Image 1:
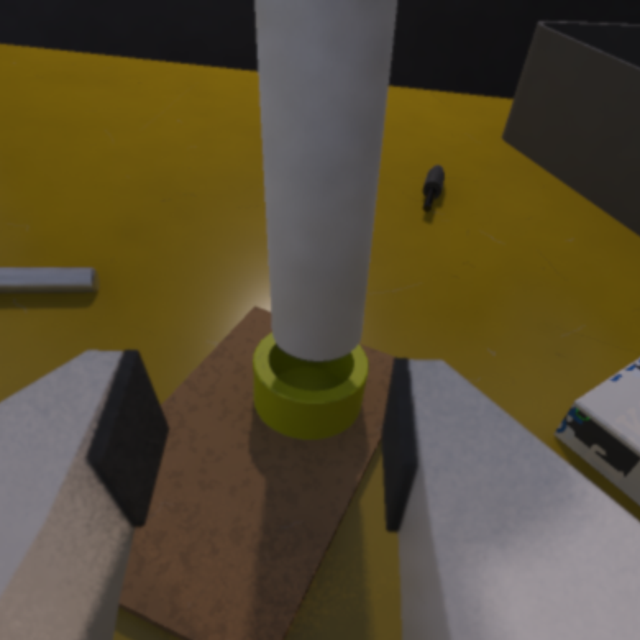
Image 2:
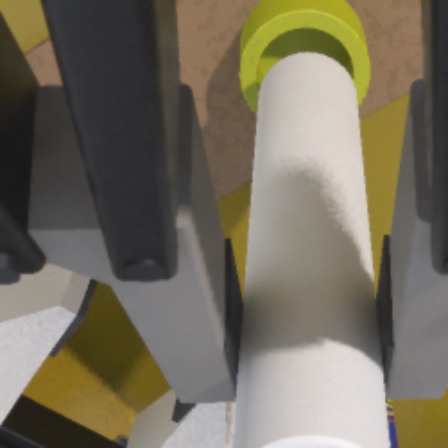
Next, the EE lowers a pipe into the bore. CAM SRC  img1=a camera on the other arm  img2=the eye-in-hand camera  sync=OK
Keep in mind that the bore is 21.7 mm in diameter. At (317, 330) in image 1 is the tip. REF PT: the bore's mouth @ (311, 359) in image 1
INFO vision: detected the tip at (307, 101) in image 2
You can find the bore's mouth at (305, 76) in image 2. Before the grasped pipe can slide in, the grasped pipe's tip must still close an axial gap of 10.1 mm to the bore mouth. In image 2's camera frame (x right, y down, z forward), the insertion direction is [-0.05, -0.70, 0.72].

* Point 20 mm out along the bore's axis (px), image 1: (317, 294)
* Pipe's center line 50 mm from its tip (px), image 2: (308, 219)
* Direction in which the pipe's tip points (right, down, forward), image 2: [-0.01, -0.66, 0.75]
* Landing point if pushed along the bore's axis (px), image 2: (305, 79)
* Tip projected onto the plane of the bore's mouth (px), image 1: (314, 361)
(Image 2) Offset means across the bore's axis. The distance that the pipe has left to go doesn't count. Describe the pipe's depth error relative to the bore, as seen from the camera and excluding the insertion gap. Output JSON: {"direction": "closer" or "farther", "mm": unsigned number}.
{"direction": "farther", "mm": 1}
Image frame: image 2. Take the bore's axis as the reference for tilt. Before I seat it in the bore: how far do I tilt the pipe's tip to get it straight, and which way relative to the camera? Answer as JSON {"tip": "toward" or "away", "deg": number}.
{"tip": "toward", "deg": 3}
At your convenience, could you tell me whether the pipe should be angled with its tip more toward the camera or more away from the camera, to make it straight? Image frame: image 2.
Toward
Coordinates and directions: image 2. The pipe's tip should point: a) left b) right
a
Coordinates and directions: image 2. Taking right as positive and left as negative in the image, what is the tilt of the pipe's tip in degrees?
2°
